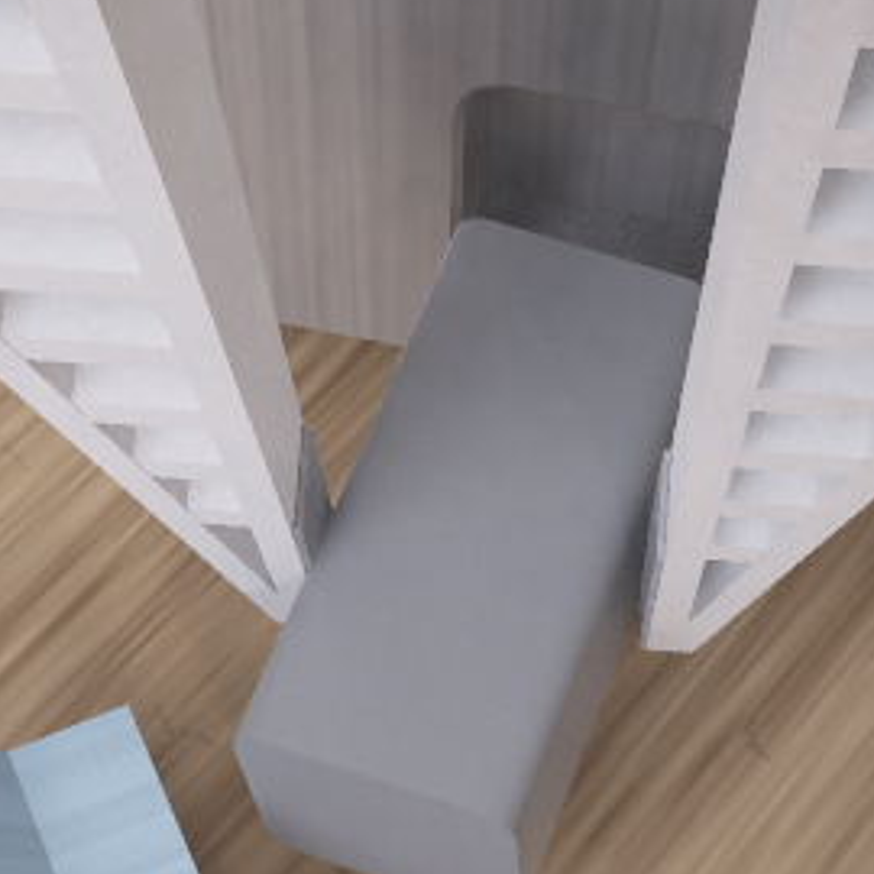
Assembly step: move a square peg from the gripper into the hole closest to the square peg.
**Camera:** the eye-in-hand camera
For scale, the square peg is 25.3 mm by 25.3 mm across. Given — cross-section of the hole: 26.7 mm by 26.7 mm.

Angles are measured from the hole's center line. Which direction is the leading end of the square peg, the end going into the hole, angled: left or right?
right
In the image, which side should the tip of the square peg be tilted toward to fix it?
Left
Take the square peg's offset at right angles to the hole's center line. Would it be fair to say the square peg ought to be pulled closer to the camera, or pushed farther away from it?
pushed
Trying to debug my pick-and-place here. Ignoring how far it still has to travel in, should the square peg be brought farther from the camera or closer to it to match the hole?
Farther
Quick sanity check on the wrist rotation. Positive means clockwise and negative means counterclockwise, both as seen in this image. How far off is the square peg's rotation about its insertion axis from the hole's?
-2.0°
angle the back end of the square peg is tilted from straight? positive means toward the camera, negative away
-9.0°
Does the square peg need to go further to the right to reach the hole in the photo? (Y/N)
N
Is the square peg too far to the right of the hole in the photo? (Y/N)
Y
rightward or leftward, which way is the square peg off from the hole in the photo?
rightward
